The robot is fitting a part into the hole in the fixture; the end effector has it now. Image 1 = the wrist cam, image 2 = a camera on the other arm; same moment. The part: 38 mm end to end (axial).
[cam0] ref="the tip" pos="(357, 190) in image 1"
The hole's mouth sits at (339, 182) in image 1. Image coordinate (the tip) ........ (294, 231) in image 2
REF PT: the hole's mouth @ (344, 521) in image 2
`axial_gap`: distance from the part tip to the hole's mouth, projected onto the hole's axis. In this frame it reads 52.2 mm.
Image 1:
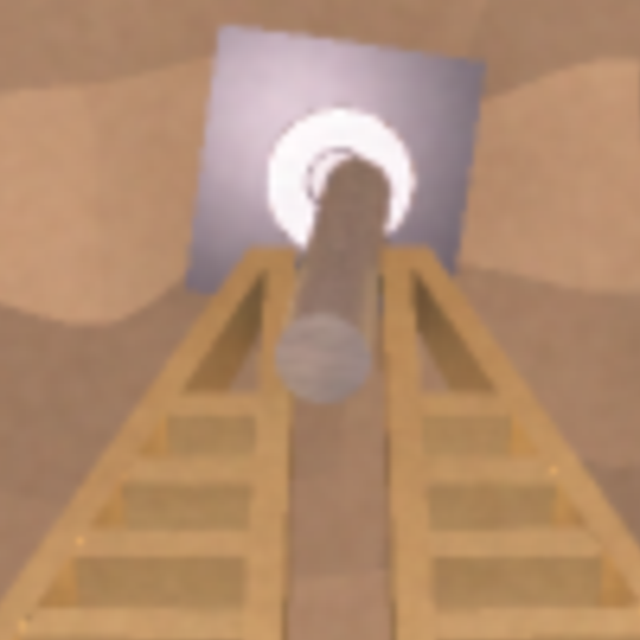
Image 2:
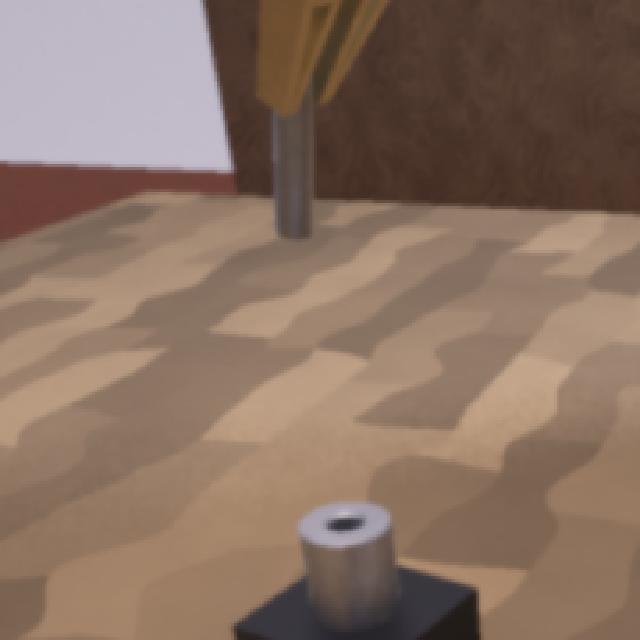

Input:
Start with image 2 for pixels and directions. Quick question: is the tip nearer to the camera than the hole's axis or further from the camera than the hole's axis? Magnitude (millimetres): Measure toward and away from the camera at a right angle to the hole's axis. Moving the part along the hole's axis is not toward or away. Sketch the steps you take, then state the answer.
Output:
Tip at (294, 231), hole at (344, 521)
Gap along the axis ≈ 52.2 mm
Pushed straight in, it lands at (337, 520)
Its miss has a component of 2.0 px further from the camera
Scale that way ≈ 2.38 px/mm
Offset = 2.0 / 2.38 = 0.8 mm
So: 0.8 mm further

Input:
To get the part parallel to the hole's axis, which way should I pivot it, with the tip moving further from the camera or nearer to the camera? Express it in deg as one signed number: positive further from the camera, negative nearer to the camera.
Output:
-12
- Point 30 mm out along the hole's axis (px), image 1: (348, 194)
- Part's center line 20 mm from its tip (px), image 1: (342, 265)
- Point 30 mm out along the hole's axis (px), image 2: (321, 367)
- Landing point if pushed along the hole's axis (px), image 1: (339, 169)
